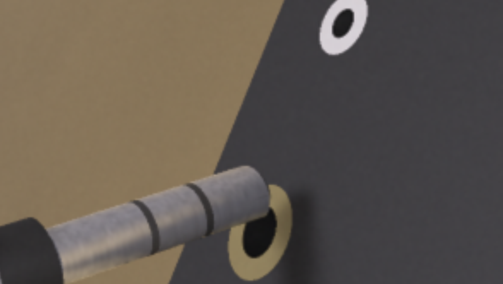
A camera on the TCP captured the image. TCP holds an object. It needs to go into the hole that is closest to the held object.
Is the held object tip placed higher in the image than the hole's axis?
yes

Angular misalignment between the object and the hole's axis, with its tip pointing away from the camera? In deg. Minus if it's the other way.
+8

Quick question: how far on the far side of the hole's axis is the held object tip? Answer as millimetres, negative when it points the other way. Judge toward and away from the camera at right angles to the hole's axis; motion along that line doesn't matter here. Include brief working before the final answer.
Tip at (258, 189), hole at (259, 231)
Gap along the axis ≈ 4.6 mm
Pushed straight in, it lands at (289, 202)
Its miss has a component of 17.7 px towards the camera
Scale that way ≈ 4.85 px/mm
Offset = 17.7 / 4.85 = 3.6 mm
=> -3.6

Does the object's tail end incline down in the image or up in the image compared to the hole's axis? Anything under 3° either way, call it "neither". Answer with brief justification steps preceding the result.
Tip at (258, 189)
30 mm back along its center line: (41, 260)
If it were straight, that would be at (45, 97)
The difference has a component of 150.5 px down in the image
At about 8.92 px/mm, that's 150.5 / 8.92 = 16.9 mm
Its tail end leans asin(16.9 / 30) = 34° that way, so its tip points up in the image
=> down
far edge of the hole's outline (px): (245, 225)
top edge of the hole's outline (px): (268, 206)
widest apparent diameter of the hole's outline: 55 px
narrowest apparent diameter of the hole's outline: 32 px
